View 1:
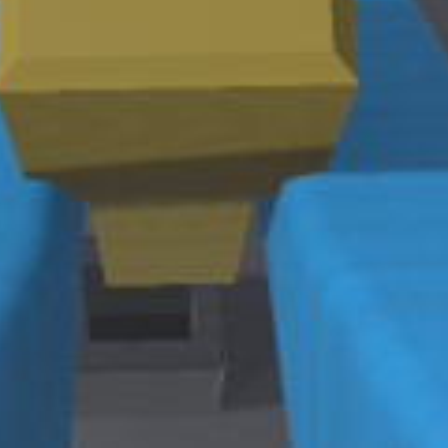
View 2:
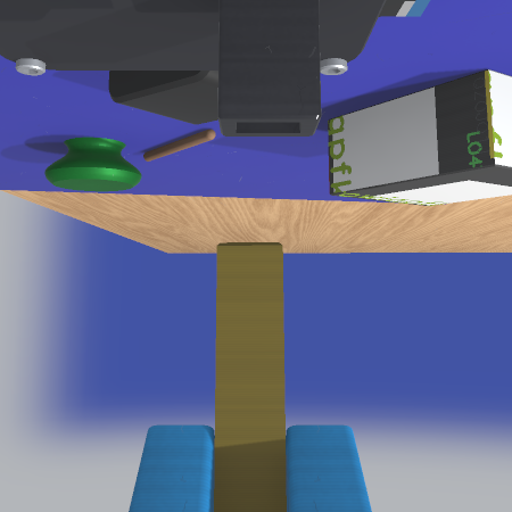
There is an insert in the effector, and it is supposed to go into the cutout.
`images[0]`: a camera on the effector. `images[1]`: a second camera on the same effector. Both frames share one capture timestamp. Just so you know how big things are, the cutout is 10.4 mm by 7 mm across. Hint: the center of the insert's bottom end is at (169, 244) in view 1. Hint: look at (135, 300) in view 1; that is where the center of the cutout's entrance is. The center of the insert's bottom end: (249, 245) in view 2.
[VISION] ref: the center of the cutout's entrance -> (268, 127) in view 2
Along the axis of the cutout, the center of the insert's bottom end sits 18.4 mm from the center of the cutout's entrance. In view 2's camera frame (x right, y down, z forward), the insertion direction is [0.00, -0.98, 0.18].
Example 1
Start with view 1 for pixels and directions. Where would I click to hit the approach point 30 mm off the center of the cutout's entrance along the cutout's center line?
(127, 199)

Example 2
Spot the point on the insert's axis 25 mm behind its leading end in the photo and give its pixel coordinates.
(169, 166)

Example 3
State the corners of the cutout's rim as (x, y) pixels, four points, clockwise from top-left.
(76, 262), (193, 260), (196, 339), (76, 342)

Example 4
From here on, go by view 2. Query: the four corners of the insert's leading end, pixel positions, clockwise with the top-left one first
(220, 242), (279, 242), (277, 247), (222, 247)

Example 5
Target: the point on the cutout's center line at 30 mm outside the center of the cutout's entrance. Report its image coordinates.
(269, 322)

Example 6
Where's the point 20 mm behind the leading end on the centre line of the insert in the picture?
(250, 382)

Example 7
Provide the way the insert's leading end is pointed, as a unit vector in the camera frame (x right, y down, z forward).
[0.00, -0.97, 0.26]

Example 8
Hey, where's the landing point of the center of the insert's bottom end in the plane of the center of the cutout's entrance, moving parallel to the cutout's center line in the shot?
(249, 127)

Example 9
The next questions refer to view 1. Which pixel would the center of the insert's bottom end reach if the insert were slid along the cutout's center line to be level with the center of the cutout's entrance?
(169, 301)

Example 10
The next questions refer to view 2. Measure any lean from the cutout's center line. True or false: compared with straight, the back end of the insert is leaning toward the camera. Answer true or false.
true

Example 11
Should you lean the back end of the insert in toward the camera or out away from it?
away
